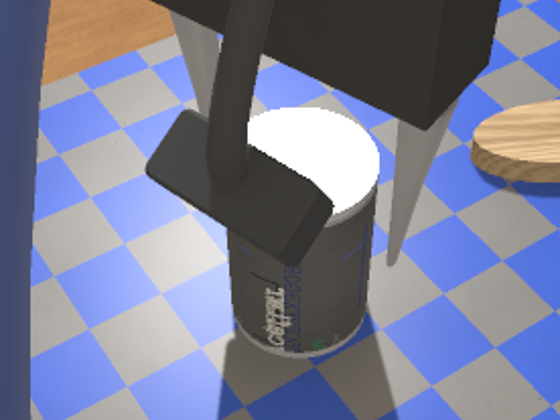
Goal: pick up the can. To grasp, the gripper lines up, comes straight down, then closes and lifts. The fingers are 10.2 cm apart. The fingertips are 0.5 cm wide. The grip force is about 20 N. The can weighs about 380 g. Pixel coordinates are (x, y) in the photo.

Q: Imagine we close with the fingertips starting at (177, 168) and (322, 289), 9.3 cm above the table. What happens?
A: It slips out as the fingers close.
